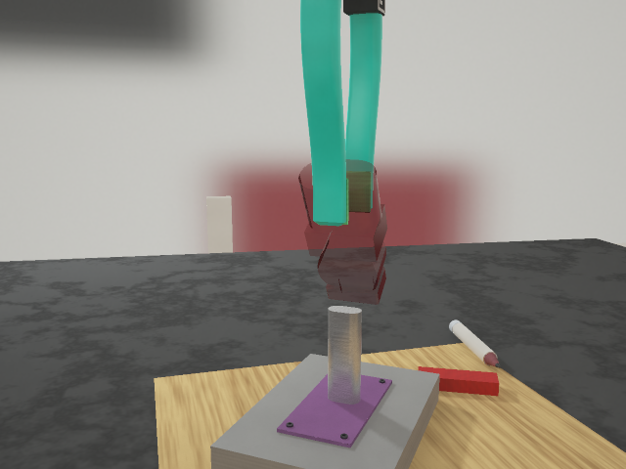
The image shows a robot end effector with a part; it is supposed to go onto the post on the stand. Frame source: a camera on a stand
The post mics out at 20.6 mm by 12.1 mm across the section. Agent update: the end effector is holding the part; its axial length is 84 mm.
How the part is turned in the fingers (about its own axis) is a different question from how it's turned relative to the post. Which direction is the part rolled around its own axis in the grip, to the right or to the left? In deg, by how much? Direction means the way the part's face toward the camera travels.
0.3° right
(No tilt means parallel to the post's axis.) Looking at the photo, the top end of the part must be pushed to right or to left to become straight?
right
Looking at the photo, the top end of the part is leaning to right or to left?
left
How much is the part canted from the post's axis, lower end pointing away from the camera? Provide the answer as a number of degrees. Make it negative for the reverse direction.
31.2
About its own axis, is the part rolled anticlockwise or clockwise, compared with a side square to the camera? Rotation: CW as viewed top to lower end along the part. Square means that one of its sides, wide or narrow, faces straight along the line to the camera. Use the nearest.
Clockwise
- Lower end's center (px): [357, 288]
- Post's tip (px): [344, 309]
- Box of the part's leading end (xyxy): [327, 272, 386, 305]
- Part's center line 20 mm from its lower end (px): [353, 264]
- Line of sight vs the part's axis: 43.4°
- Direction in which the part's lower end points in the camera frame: [0.17, 0.74, 0.65]
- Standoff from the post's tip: 13 mm
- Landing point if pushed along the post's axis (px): [357, 309]
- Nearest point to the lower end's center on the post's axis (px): [345, 288]
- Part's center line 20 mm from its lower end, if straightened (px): [357, 255]
